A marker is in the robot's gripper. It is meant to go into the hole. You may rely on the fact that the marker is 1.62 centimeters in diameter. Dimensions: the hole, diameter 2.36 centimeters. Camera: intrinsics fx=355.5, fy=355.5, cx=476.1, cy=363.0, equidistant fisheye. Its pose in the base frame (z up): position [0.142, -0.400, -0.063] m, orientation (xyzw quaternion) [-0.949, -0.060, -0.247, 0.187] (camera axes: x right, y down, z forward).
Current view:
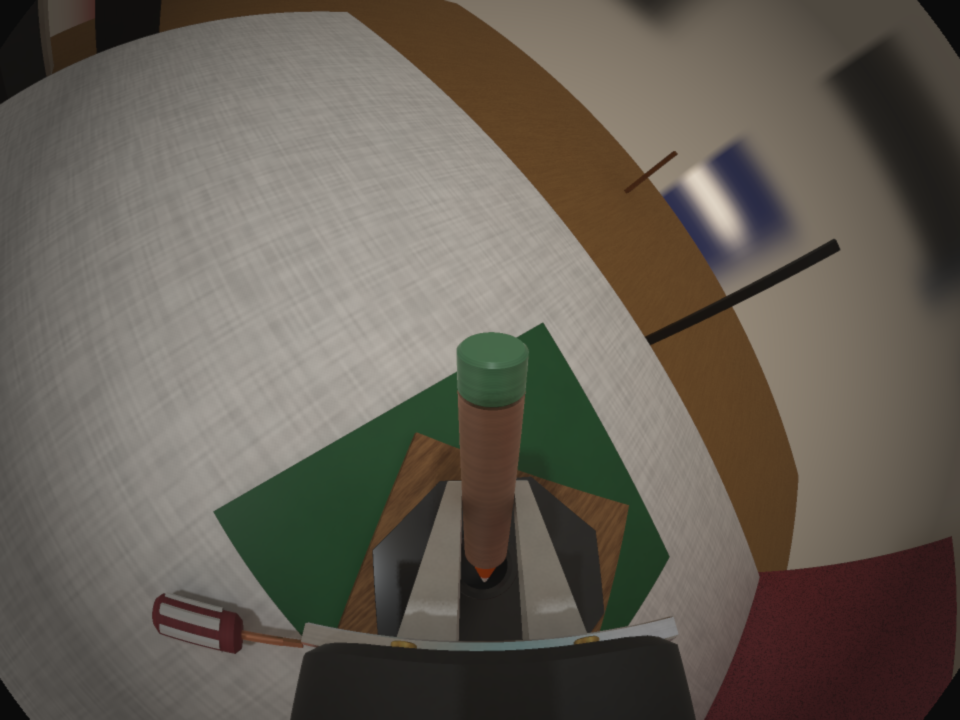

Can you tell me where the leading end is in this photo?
x=484, y=580
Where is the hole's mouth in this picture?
x=484, y=565
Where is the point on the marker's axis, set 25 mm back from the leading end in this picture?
x=485, y=555
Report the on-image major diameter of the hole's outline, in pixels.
50
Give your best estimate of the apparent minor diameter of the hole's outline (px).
48
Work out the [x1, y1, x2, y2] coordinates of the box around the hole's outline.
[458, 541, 508, 589]
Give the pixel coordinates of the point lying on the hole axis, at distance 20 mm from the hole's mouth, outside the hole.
x=494, y=568
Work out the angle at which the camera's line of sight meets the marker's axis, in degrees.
24
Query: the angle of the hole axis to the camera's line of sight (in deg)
13
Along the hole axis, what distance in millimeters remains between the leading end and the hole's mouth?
Can't tell exactly from nearly end-on: about 0 to 16 mm. A side view would help.
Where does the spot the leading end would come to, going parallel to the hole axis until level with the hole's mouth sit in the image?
x=482, y=579
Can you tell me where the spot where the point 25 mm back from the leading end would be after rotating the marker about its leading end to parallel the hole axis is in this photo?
x=499, y=586
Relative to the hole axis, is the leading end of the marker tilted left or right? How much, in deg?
10° right
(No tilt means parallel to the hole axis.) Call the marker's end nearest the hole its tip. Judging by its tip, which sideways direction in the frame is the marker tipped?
Right
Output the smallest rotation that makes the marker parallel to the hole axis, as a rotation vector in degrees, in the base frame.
[30, 10, 8]
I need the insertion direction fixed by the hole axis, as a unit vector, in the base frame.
[0.31, -0.11, -0.95]
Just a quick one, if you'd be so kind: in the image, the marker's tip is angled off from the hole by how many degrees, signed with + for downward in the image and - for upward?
+31°
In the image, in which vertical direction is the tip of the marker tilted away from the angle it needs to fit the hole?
Down
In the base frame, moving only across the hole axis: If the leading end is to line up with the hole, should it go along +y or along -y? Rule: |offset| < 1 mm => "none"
+y
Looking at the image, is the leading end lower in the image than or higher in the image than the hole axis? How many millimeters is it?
6.6 mm lower
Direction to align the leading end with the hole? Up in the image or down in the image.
up
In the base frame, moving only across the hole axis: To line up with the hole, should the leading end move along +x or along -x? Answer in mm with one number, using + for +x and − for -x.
0.7
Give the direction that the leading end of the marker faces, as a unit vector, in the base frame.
[0.41, -0.60, -0.69]
